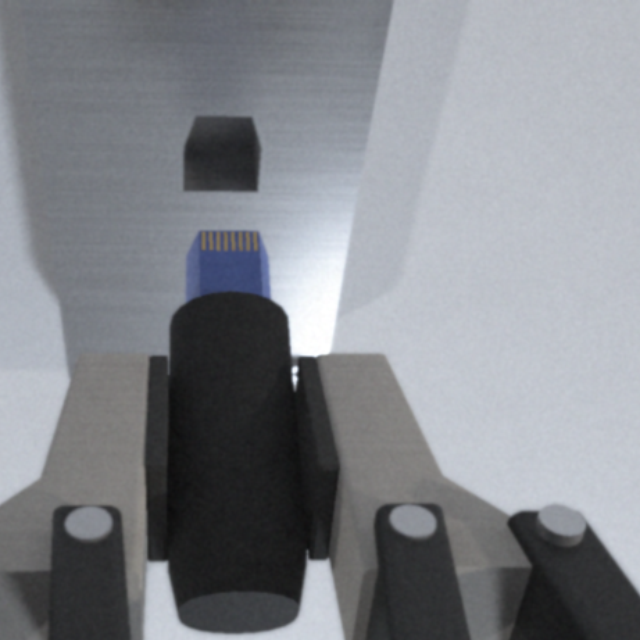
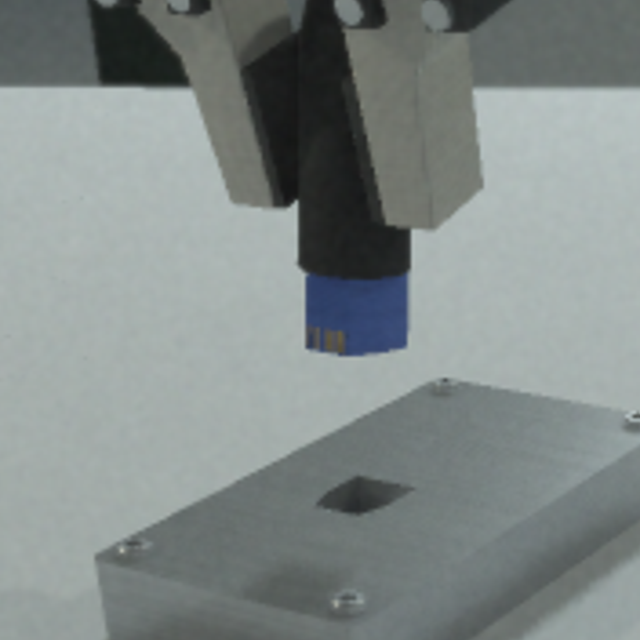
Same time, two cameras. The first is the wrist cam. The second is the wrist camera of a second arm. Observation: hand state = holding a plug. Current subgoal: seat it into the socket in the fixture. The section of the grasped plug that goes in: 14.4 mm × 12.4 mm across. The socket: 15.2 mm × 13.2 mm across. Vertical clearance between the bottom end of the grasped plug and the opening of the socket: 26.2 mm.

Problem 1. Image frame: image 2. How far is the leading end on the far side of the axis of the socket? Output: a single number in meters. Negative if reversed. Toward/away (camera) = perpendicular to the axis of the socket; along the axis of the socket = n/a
0.0006

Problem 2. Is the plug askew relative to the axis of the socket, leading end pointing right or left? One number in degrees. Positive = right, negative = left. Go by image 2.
-6

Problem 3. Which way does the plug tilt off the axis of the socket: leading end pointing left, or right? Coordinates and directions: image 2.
Left

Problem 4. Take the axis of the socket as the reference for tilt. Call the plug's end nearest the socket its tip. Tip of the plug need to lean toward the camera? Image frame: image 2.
No

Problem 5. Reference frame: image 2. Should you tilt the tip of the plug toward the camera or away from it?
away
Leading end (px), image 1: (226, 261)
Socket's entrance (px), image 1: (222, 155)
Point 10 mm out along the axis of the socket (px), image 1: (224, 191)
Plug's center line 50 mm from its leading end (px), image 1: (237, 579)
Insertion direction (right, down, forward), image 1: [-0.03, -0.75, 0.66]
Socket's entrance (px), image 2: (361, 496)
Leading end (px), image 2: (352, 348)
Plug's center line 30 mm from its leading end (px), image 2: (355, 159)
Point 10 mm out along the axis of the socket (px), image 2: (357, 441)
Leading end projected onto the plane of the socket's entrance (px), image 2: (364, 494)
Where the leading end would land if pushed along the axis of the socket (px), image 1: (221, 159)

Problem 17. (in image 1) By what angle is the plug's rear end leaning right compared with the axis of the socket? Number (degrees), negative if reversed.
-1
